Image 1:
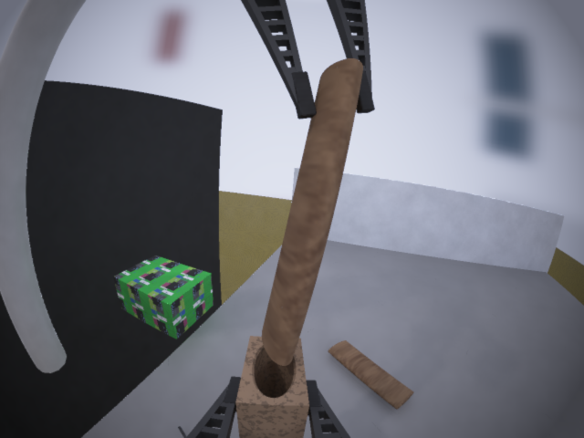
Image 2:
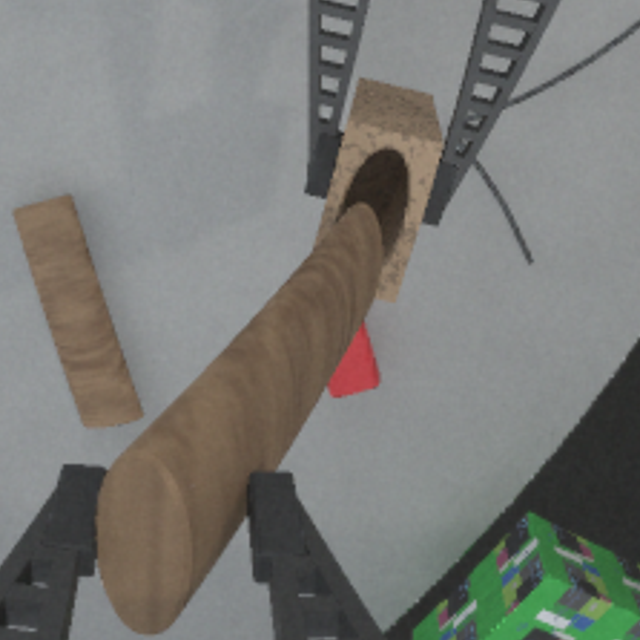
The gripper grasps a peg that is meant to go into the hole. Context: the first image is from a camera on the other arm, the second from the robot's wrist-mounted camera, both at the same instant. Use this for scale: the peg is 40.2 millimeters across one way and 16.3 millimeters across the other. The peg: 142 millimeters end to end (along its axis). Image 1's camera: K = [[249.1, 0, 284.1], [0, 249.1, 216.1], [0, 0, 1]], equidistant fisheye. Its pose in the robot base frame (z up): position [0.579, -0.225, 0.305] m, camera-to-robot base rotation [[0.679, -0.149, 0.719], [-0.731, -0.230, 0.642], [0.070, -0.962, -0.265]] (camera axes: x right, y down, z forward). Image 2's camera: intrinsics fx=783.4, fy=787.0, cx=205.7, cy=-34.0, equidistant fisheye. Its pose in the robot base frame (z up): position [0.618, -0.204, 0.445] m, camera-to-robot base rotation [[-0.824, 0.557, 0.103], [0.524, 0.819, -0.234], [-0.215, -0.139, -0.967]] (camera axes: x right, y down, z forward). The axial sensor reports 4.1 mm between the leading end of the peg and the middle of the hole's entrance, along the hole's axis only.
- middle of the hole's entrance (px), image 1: (274, 365)
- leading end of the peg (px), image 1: (276, 342)
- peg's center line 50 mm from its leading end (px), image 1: (298, 257)
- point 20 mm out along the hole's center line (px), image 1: (275, 333)
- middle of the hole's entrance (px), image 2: (372, 215)
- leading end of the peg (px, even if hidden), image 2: (356, 264)
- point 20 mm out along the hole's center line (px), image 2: (370, 239)
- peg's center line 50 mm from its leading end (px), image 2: (312, 329)
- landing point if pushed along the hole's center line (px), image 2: (357, 259)
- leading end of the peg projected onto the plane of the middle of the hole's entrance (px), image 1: (276, 348)
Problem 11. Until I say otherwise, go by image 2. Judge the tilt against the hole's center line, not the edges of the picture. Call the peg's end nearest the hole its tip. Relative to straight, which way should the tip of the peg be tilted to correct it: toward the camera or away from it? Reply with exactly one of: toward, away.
toward
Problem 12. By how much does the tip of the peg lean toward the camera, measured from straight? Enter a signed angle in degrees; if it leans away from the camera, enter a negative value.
-3°
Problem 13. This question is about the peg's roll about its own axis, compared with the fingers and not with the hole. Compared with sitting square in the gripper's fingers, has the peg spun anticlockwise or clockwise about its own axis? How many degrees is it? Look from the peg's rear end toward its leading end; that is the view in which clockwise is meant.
clockwise, 1°
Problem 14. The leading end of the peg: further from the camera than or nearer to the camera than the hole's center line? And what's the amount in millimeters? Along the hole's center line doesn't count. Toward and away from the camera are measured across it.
further, 15 mm
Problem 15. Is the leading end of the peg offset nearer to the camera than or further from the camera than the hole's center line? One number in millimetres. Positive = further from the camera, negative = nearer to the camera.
15
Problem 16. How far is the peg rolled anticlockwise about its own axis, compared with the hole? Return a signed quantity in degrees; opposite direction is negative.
10
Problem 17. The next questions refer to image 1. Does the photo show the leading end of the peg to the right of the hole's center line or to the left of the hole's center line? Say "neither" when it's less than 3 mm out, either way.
neither
